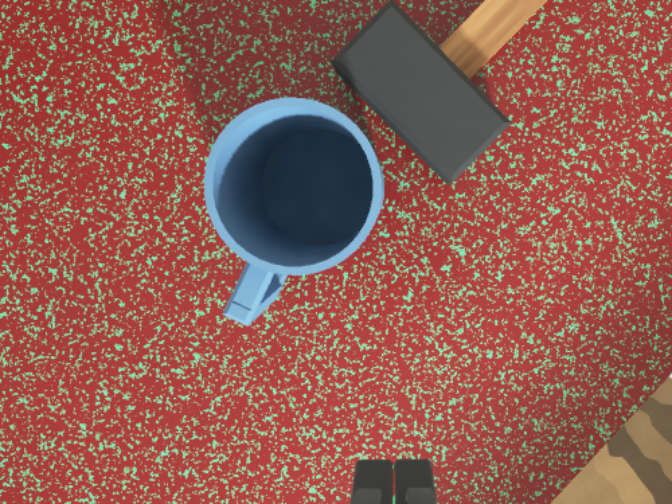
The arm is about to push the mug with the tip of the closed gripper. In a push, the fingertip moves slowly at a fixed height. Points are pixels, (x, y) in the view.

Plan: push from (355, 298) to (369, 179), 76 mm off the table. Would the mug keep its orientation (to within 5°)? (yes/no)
no
